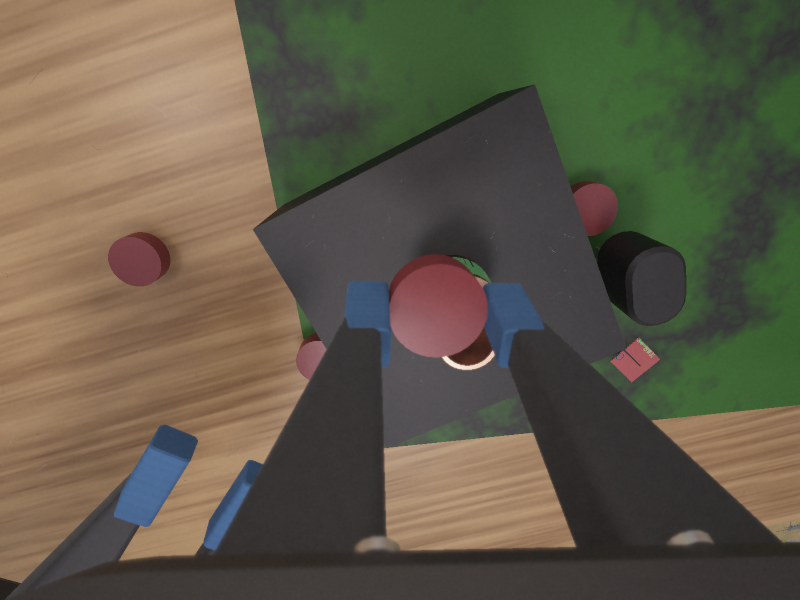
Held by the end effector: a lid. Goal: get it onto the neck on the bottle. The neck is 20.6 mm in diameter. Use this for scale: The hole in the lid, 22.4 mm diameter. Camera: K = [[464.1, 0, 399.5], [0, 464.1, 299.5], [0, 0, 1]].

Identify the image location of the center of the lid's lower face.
(433, 298)

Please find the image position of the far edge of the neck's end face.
(476, 368)

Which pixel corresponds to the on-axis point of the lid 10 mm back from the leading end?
(437, 310)

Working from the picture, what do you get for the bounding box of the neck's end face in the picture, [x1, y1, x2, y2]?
[438, 315, 499, 369]

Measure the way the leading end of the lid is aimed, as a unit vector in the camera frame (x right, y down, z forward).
[-0.06, -0.33, 0.94]

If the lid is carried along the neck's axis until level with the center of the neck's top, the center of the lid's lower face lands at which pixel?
(430, 286)

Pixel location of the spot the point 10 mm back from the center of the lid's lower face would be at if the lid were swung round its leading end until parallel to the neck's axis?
(436, 312)

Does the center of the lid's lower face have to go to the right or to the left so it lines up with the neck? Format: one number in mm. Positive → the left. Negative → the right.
-6.2

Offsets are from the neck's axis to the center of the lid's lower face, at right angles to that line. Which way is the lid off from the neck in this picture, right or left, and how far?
Left, 6.2 mm

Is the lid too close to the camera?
Yes.
